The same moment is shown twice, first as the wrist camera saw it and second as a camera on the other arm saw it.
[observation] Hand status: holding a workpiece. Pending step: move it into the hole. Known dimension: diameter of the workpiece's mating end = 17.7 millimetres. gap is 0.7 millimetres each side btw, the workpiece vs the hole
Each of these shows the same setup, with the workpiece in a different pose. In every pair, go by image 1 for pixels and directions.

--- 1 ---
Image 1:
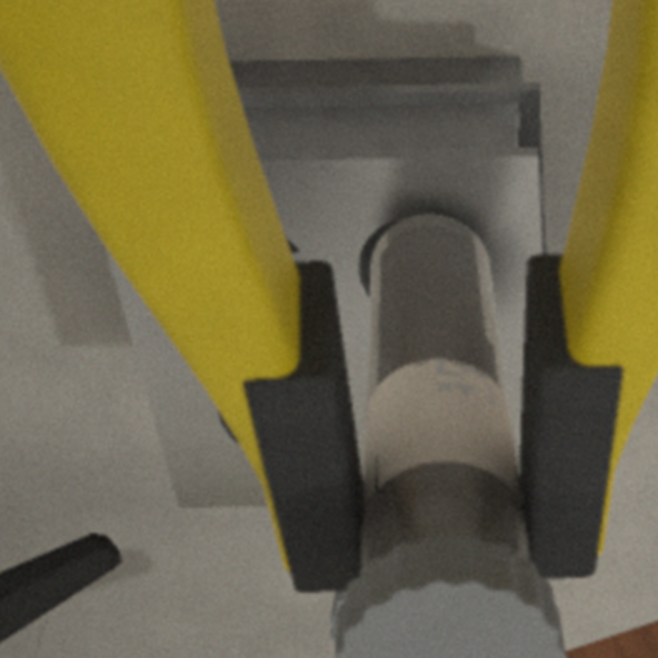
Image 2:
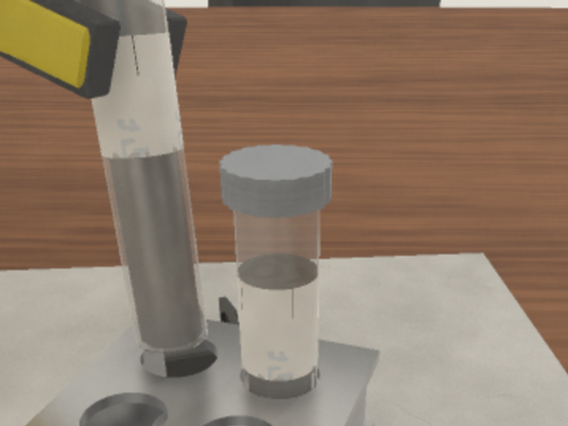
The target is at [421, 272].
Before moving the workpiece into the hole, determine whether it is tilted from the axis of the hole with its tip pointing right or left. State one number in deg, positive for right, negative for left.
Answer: -5
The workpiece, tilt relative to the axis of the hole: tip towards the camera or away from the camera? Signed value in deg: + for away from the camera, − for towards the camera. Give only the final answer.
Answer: 7
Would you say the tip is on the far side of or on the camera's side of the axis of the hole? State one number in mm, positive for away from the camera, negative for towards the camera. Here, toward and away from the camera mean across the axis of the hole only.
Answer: -3
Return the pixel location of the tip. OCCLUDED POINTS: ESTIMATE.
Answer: [430, 267]

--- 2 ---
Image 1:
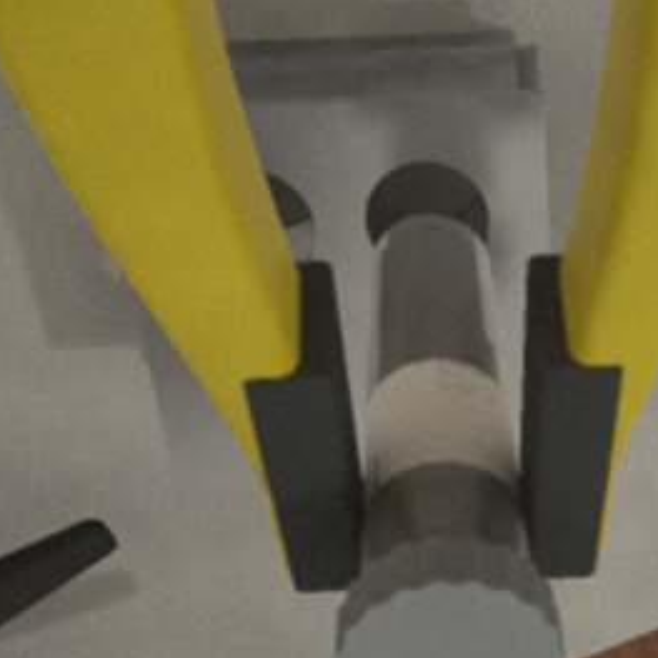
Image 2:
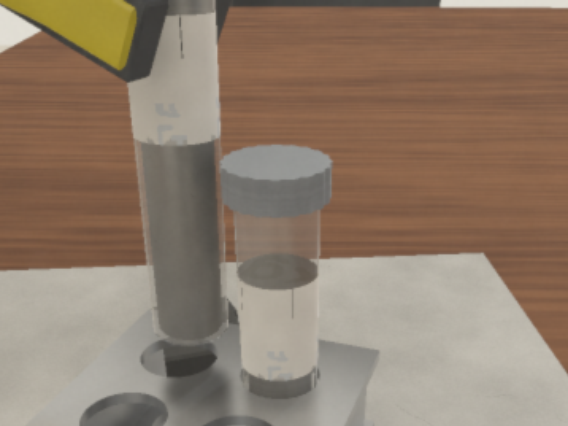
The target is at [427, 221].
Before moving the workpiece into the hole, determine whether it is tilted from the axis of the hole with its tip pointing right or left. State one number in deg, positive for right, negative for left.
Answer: -3
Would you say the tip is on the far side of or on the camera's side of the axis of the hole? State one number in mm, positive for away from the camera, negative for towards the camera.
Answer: 4
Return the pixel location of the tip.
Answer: [430, 267]

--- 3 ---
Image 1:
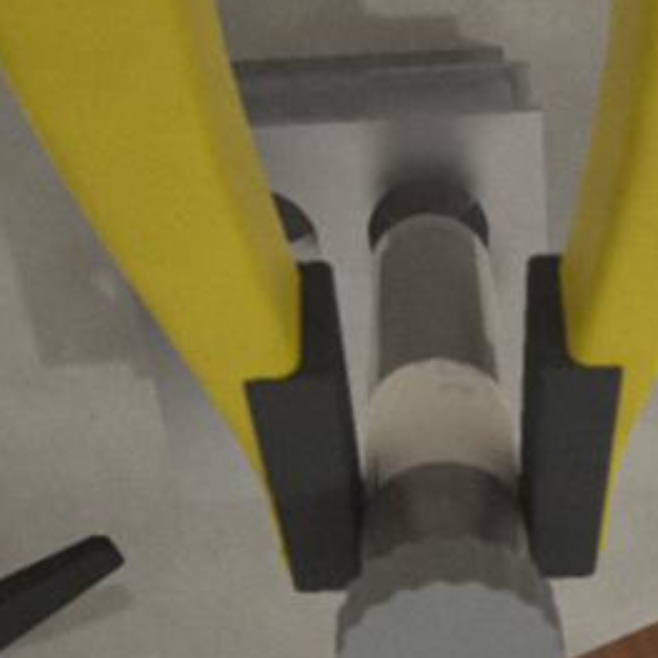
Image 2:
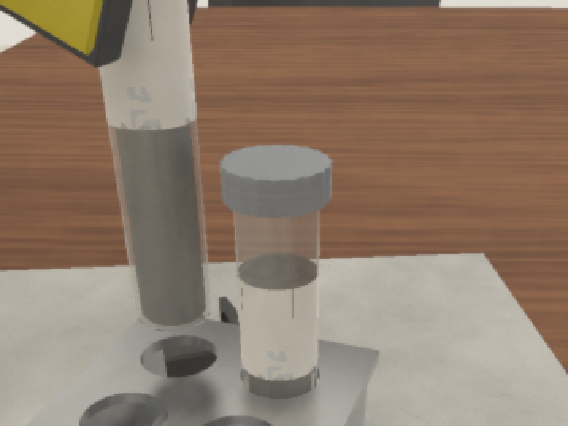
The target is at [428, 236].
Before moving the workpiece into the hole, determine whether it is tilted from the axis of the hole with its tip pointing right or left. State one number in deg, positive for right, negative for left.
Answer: 0
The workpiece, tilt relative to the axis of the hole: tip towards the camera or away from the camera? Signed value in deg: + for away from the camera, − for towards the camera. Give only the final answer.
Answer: 0
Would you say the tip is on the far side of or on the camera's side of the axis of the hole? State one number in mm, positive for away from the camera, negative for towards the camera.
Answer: 0
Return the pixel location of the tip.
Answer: [430, 267]

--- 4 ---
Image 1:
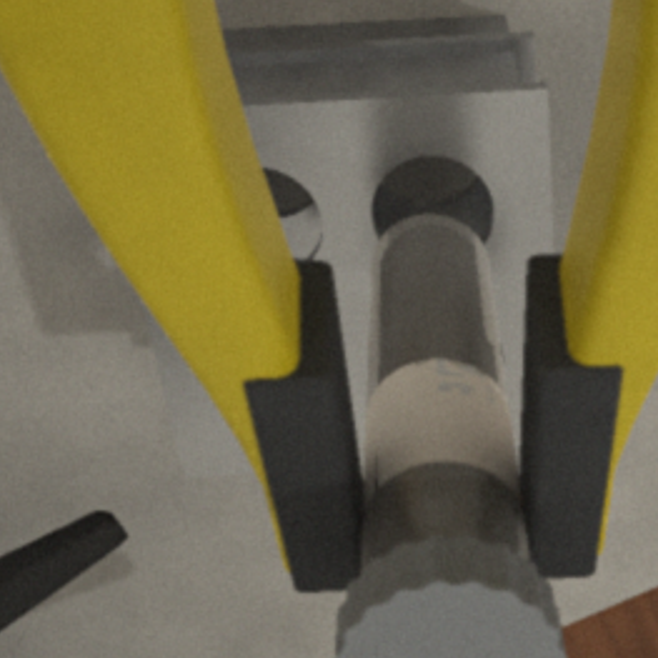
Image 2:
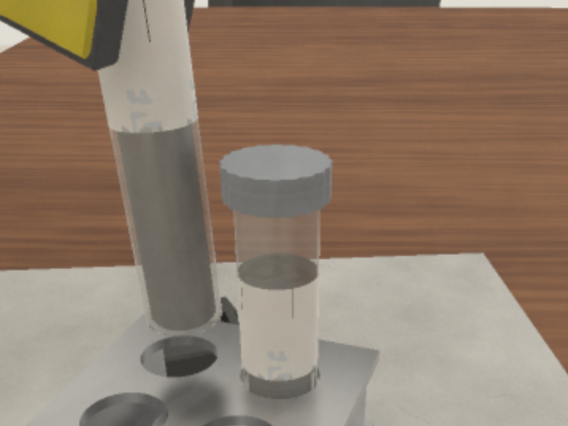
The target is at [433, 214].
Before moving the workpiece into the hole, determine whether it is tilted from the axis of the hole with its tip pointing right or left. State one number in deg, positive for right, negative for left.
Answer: 0
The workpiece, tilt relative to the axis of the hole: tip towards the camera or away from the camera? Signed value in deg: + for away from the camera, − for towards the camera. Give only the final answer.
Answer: 3
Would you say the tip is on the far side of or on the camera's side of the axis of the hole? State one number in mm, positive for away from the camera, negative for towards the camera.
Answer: 3
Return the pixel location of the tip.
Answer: [430, 267]

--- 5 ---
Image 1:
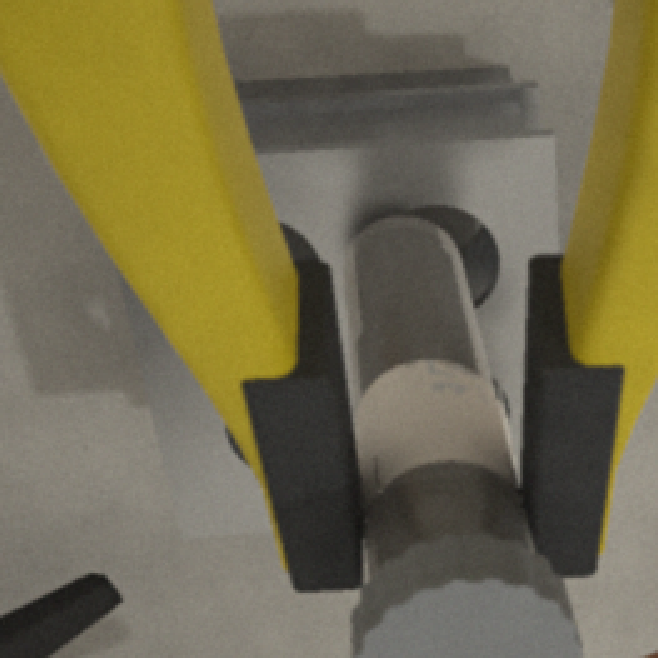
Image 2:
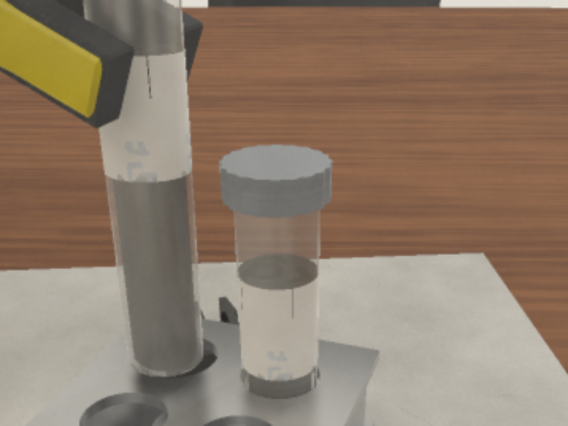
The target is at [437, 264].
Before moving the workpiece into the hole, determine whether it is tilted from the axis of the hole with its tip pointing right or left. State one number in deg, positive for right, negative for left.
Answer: -3
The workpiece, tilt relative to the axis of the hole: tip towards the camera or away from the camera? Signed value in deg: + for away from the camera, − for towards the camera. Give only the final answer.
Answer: 0
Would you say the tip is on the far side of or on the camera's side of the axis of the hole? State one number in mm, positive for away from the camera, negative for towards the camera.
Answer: 0
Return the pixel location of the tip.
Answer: [402, 269]

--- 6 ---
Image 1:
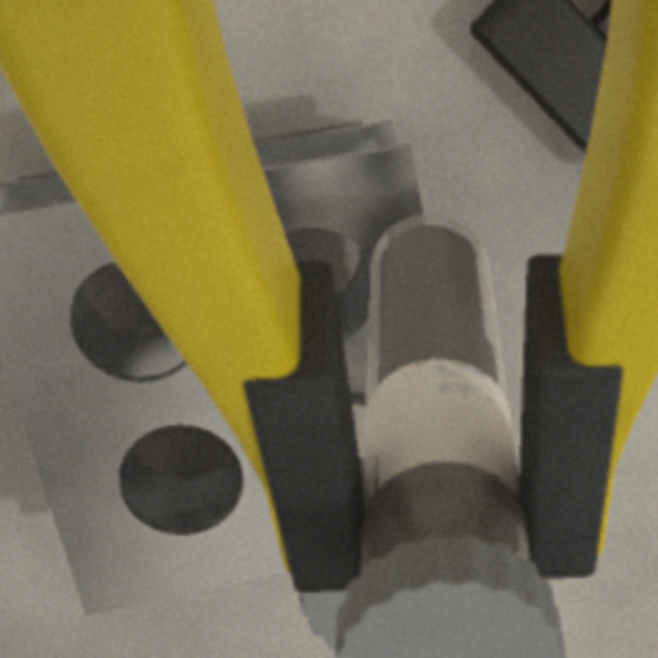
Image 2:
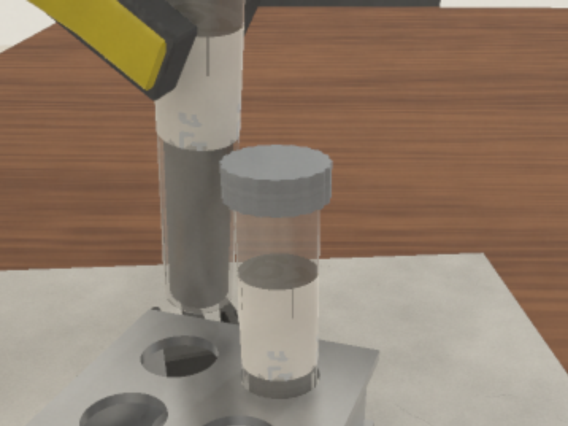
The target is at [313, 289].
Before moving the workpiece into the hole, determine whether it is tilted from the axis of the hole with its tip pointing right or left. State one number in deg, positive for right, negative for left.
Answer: 11
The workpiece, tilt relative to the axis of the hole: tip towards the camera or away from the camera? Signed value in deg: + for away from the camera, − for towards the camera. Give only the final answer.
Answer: -7
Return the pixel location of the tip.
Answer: [430, 267]
